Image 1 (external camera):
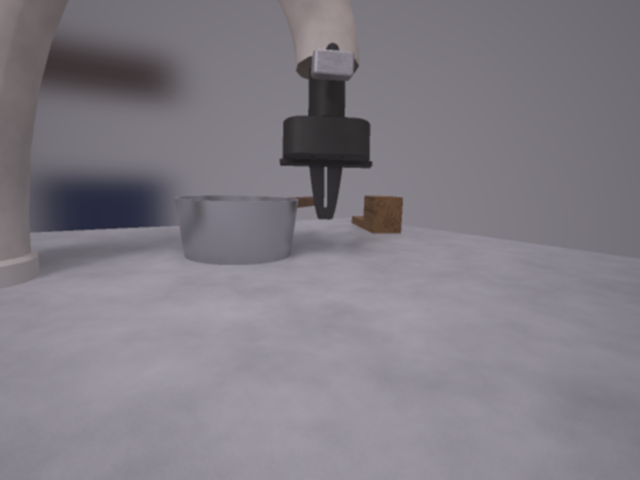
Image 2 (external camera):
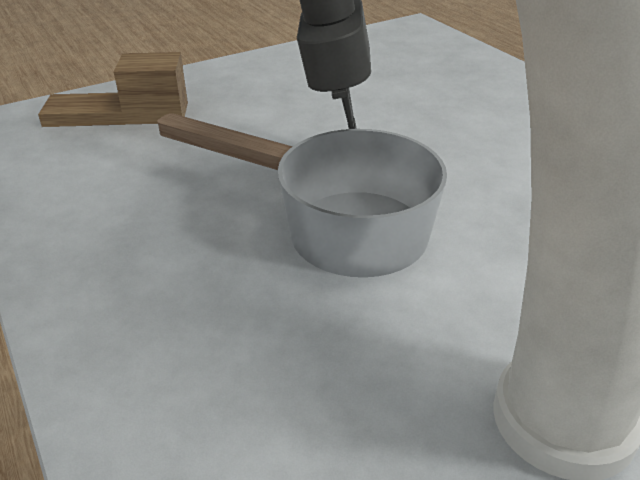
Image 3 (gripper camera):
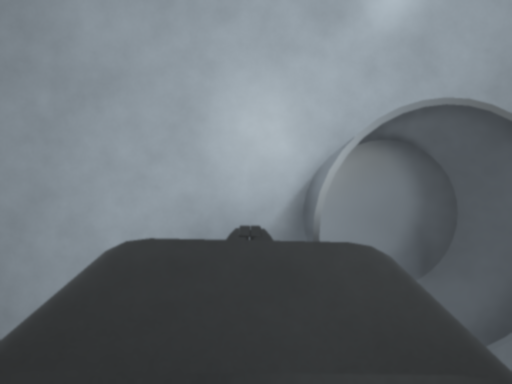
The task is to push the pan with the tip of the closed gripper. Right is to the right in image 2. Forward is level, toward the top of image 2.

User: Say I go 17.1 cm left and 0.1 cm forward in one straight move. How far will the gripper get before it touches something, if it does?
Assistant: About 13.4 cm
